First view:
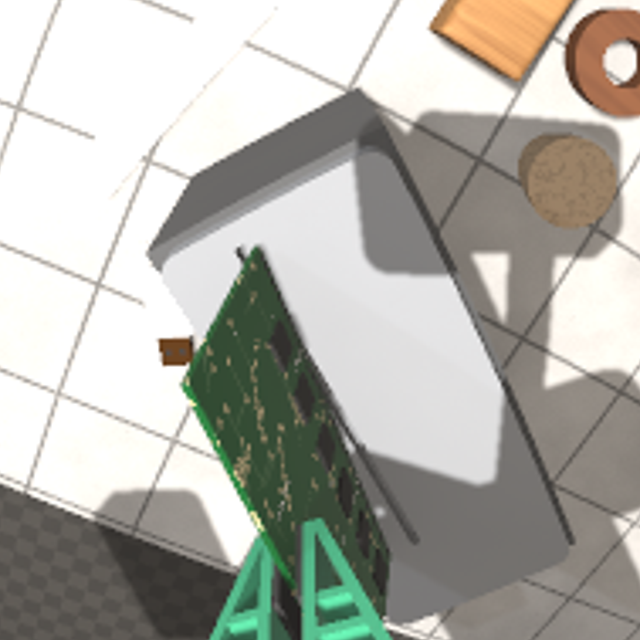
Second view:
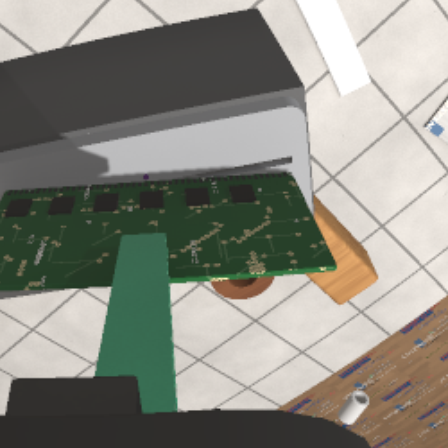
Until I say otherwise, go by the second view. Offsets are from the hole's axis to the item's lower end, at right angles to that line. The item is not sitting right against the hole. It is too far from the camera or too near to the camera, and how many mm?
Too near to the camera, by 2.1 mm.
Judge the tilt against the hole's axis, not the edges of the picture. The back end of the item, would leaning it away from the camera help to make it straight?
Yes
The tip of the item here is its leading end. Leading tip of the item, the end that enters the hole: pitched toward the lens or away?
Away
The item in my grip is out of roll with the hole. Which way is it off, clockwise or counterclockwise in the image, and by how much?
Clockwise, by 8°.
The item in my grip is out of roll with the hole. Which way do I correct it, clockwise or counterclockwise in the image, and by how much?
Counterclockwise, by 8°.
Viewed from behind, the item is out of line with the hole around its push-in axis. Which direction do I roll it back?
Counterclockwise
